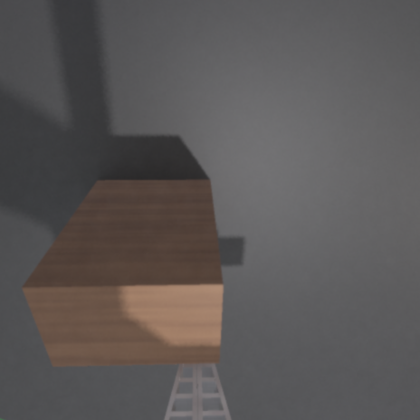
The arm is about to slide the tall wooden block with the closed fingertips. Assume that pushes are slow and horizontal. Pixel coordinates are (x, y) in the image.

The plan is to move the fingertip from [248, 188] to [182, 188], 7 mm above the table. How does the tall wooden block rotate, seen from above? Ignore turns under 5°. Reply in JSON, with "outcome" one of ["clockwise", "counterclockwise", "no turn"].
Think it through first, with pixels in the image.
In the image, it goes mostly left.
The center of mass is at [147, 254]. Projected to the push's height, it's at [155, 218].
The push's line passes above the center of mass.
Pushing left, above the center of mass, turns it counterclockwise.
Answer: {"outcome": "counterclockwise"}
